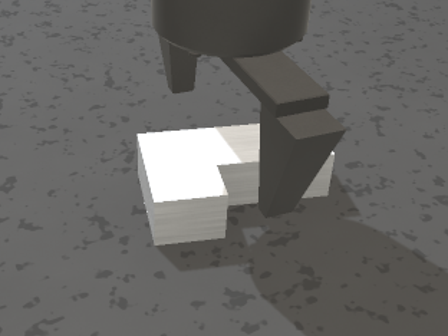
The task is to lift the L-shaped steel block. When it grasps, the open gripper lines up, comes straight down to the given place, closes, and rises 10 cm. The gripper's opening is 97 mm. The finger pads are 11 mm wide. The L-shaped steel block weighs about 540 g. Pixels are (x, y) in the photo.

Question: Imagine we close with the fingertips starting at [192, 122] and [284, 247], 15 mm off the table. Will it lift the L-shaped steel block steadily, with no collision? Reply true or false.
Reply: true
